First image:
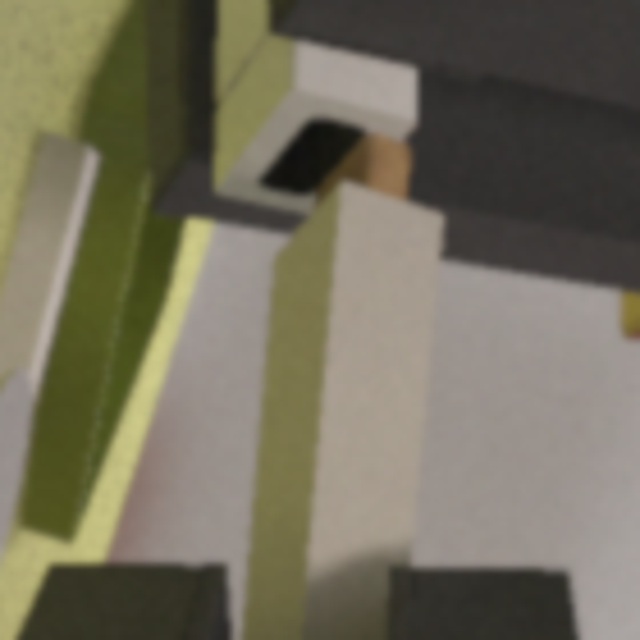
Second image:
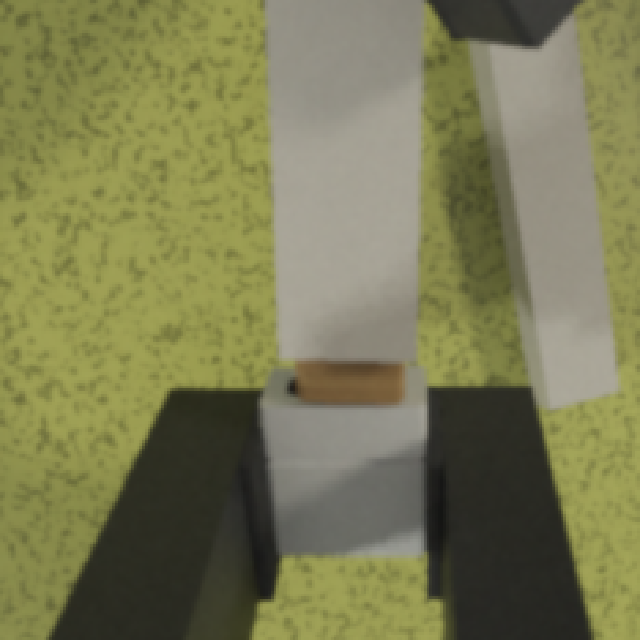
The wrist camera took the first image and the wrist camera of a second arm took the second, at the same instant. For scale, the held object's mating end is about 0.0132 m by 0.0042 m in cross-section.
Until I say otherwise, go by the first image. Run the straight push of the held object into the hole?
No. Swing the held object's rear end 4° right and 4° farther from the camera, pivoting on its tip. Shift the held object 4.6 mm left and 0.8 mm closer to the camera. Then guide it straight in.
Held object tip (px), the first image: x=361, y=170
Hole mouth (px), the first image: x=310, y=159
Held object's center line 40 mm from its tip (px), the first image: x=322, y=593
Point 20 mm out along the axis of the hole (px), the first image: x=306, y=375
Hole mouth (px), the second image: x=345, y=385
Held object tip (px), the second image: x=351, y=397
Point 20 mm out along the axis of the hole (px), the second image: x=336, y=229
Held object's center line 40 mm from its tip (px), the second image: x=348, y=30
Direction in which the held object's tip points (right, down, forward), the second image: [-0.02, 0.88, 0.47]
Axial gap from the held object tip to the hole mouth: 0.5 mm
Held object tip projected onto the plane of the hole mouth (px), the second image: x=351, y=401
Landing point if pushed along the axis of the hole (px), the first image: x=361, y=165
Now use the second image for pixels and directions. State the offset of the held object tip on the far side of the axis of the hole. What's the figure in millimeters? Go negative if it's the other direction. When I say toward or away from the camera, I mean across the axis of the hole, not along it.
-4.7
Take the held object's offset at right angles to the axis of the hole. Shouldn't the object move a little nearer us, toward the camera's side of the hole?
No
